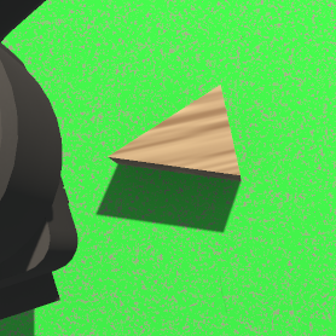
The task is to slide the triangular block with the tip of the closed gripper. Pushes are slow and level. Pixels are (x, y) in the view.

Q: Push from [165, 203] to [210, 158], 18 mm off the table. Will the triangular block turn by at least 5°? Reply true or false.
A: true
